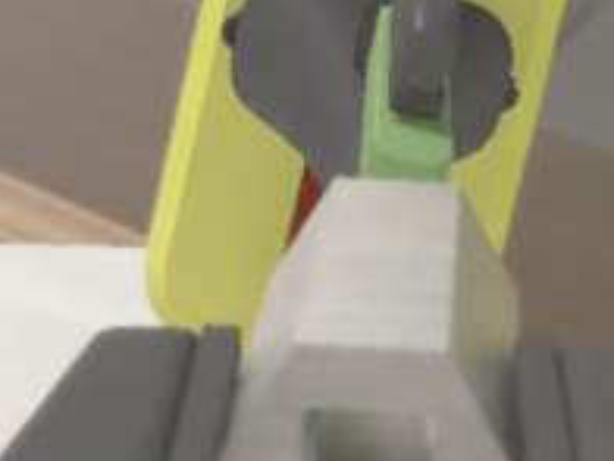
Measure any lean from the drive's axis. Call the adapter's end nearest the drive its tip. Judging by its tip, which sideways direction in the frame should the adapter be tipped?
Left
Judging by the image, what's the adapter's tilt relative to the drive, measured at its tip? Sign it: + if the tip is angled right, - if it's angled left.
2°
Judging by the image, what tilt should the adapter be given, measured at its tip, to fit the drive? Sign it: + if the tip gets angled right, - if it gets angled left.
-2°
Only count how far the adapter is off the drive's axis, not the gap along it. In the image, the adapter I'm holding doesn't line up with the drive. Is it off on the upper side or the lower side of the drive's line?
upper
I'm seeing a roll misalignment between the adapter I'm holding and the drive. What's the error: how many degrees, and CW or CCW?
11° CCW
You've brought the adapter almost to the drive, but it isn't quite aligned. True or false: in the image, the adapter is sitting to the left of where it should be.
True
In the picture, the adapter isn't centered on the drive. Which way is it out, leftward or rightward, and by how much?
Leftward, 0.6 mm
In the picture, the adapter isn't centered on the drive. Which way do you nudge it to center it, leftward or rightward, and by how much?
Rightward, 0.6 mm
